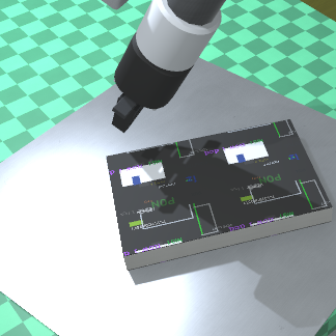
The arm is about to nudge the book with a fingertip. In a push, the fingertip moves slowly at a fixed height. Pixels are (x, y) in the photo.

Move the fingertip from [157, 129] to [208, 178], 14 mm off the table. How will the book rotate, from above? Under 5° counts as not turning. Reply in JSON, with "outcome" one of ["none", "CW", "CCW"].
{"outcome": "none"}
